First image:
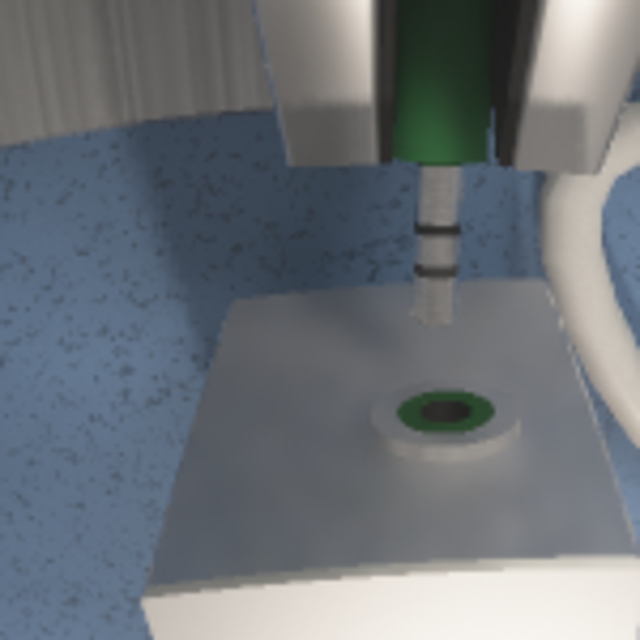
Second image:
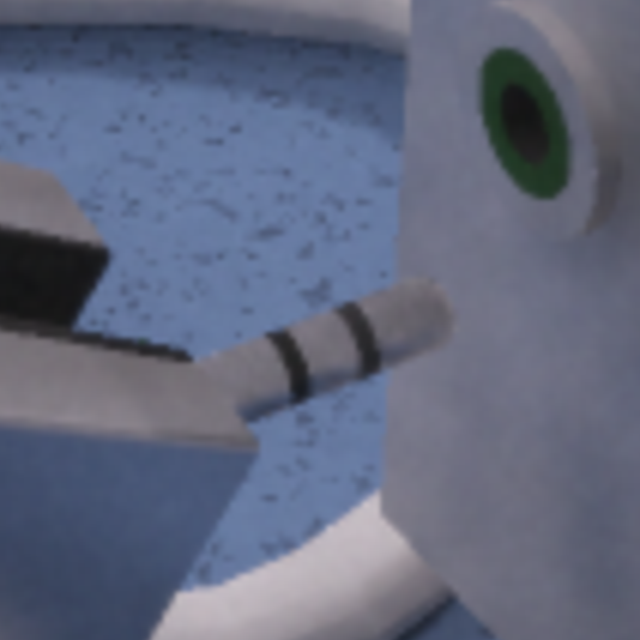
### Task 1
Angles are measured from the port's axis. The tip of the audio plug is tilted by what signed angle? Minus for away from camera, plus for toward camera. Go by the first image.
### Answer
+5°
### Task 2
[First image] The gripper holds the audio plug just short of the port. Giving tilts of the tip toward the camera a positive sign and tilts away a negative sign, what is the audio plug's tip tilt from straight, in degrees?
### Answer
+5°
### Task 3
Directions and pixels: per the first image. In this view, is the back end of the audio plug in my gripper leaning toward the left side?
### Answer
No
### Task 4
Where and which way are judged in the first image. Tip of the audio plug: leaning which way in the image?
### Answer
Left
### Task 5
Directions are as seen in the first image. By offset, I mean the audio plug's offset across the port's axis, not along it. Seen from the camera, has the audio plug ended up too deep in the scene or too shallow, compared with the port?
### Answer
Too deep
